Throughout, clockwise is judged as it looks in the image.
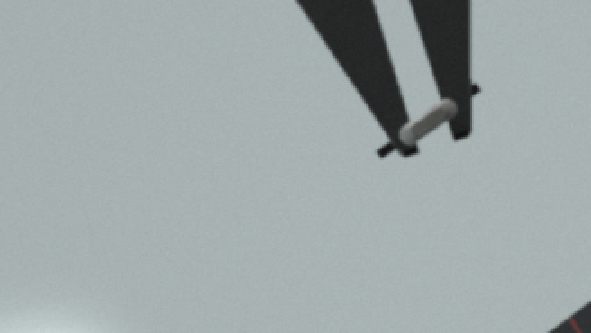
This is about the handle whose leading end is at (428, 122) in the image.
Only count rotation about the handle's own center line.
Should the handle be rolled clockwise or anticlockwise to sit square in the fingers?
Clockwise
